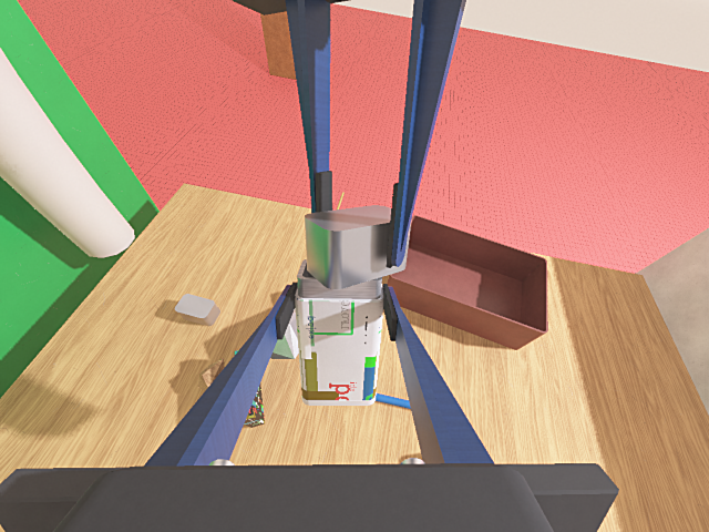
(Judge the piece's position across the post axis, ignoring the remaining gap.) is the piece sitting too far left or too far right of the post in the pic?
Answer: too far right
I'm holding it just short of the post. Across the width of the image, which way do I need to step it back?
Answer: To the left.
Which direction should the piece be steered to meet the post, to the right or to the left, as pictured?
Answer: It should be steered to the left.
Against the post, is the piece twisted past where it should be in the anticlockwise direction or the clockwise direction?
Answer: anticlockwise
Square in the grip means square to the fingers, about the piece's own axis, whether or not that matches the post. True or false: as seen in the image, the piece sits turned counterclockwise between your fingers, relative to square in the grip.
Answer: False
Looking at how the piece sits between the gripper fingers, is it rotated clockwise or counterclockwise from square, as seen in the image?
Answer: Clockwise
